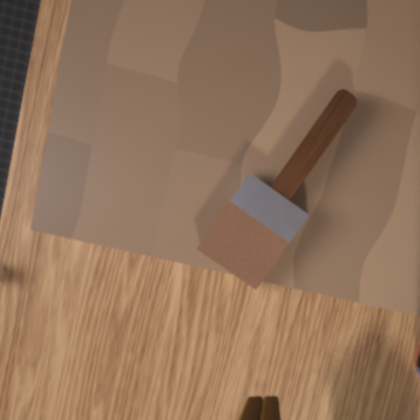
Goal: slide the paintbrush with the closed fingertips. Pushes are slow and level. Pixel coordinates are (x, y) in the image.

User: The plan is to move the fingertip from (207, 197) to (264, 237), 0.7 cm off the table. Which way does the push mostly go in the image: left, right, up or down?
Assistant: right

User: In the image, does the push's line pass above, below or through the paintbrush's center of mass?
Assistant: Below it

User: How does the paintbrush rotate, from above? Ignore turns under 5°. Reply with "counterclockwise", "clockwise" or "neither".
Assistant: counterclockwise
